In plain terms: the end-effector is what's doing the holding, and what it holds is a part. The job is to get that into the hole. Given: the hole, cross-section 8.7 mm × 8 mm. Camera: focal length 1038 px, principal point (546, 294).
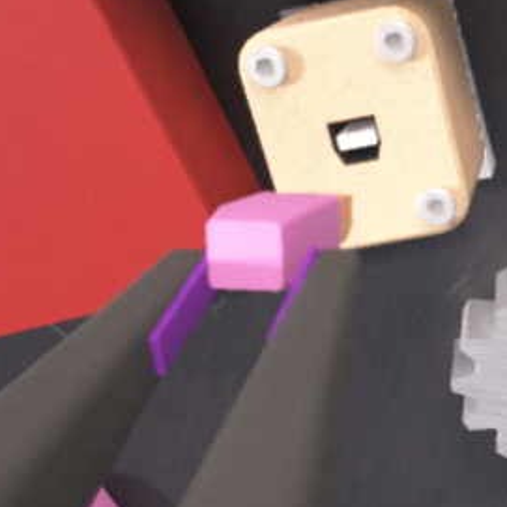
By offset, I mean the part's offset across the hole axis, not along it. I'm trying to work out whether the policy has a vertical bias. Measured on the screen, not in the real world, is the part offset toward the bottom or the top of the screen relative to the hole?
Bottom
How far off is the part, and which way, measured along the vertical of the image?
6 mm toward the bottom
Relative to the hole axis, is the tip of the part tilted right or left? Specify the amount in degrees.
Right, 5°
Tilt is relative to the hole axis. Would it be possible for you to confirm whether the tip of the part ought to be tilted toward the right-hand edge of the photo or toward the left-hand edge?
It ought to be tilted toward the left-hand edge.
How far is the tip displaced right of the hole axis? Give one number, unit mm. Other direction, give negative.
0
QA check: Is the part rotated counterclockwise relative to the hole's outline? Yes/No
No
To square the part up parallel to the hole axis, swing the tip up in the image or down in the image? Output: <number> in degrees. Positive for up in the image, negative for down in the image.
10
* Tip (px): (328, 217)
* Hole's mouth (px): (356, 141)
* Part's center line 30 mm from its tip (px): (251, 252)
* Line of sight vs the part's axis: 20°
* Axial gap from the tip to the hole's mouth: 24 mm
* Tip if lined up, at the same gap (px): (323, 181)
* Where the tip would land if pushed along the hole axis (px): (359, 173)
